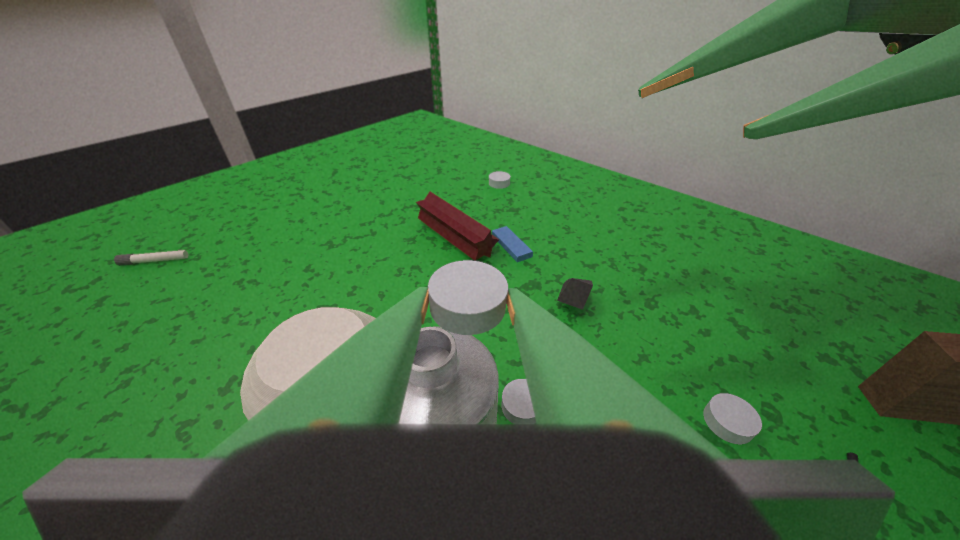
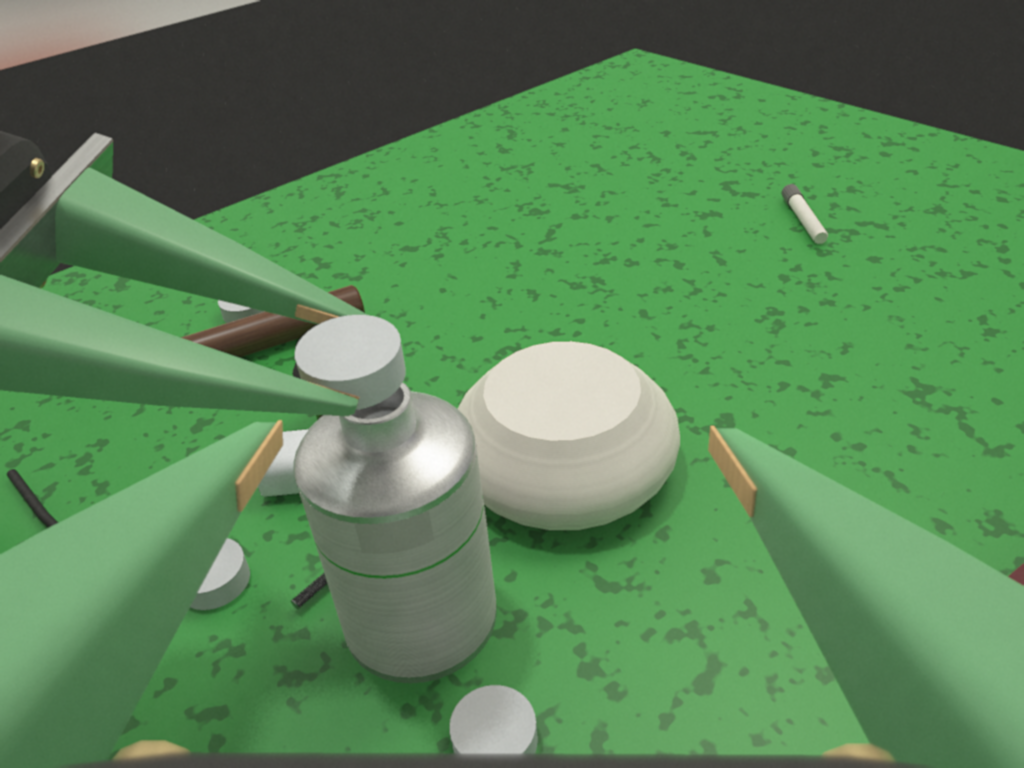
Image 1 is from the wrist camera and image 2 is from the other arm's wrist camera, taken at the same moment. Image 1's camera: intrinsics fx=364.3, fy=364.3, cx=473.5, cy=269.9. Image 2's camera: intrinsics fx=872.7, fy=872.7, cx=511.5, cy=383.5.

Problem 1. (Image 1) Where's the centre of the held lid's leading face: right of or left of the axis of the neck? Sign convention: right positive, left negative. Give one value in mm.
17

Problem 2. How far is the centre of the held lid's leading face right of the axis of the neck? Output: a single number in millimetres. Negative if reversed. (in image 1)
17

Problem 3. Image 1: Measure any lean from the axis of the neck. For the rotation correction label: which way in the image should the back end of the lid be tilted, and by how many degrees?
Left, 2°

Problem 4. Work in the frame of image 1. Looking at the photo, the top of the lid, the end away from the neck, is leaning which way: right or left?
right
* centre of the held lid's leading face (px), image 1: (467, 306)
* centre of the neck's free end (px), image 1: (428, 347)
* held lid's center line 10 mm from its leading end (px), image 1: (468, 287)
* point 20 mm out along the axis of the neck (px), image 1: (423, 314)
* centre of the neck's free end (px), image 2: (373, 399)
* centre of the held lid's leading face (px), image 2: (354, 376)
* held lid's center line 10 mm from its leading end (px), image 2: (348, 349)
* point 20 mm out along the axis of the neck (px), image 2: (362, 347)
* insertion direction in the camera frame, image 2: [0.07, 0.78, 0.62]
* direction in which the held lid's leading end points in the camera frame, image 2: [0.06, 0.75, 0.65]
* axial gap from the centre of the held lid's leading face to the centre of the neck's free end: 22 mm
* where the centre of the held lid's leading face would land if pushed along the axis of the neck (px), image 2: (368, 435)
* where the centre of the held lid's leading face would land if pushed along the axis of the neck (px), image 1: (469, 343)
